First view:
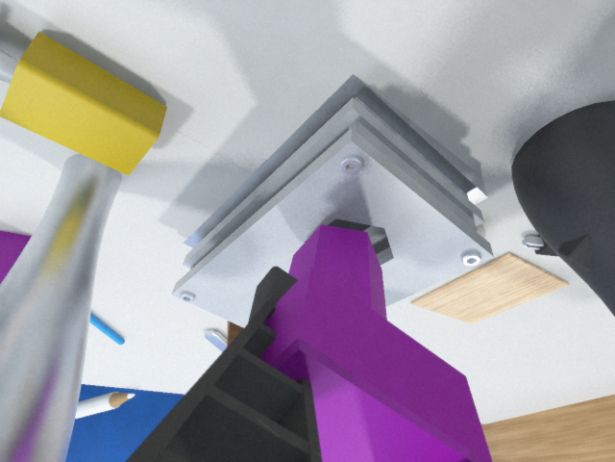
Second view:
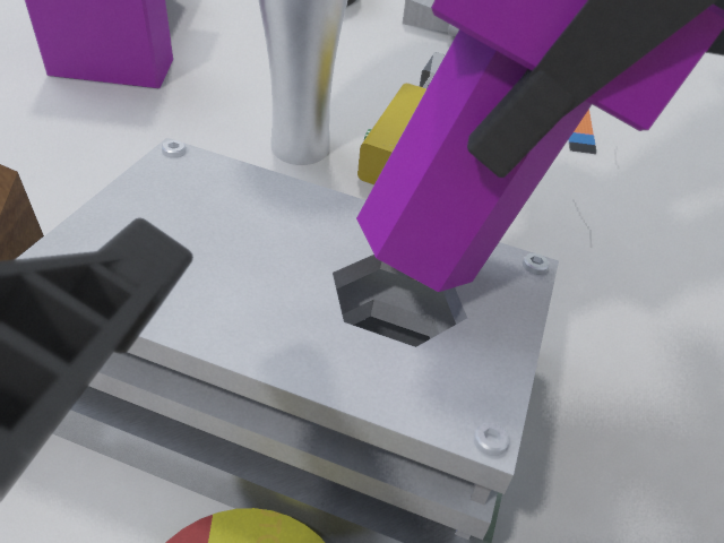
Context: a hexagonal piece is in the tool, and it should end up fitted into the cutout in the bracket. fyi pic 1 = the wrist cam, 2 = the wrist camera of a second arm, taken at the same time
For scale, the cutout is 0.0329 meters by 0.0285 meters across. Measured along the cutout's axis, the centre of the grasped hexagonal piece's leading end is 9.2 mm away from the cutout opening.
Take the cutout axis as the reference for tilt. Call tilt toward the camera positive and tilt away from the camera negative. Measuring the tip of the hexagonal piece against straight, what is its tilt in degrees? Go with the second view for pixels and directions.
+12°
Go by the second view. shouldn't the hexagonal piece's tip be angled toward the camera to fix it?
no
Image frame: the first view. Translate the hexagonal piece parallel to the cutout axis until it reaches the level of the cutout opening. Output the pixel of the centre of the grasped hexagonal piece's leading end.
[338, 241]
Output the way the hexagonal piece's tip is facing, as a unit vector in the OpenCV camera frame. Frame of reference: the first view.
[0.11, -0.46, 0.88]
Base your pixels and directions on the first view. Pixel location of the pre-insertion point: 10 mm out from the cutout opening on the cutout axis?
[348, 272]
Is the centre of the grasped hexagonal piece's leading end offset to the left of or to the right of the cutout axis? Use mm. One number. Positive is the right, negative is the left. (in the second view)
1.2
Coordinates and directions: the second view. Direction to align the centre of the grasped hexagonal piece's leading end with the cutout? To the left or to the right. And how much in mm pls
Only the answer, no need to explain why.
left, 1.2 mm
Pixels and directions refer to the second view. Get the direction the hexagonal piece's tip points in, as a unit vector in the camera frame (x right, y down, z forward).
[-0.44, 0.77, 0.46]
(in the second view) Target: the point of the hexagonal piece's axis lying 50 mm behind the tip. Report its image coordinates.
[537, 49]
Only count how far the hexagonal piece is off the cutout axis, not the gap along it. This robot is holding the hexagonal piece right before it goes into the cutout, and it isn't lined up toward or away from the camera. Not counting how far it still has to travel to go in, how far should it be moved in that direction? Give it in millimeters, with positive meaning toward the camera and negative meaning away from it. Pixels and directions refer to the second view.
+5.6 mm
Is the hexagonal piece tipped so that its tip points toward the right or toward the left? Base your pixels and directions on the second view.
Its tip points toward the left.
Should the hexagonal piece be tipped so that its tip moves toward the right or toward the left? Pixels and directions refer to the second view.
Its tip should move toward the right.
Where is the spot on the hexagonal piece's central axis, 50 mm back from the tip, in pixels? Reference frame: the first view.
[328, 378]
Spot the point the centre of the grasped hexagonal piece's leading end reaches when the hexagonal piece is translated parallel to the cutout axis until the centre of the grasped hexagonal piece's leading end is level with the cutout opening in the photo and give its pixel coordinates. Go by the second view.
[407, 280]
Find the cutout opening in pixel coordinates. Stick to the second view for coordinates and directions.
[398, 294]
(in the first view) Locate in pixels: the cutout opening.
[349, 249]
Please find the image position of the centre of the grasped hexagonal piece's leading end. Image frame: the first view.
[337, 262]
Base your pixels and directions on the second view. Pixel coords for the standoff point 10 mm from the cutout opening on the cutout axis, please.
[406, 261]
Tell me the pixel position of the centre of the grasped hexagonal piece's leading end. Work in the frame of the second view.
[414, 250]
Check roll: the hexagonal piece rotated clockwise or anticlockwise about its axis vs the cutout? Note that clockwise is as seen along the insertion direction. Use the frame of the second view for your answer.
anticlockwise
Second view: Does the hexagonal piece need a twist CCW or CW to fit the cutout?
It needs a 5° twist CW.
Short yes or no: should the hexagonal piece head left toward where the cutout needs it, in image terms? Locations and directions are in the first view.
No
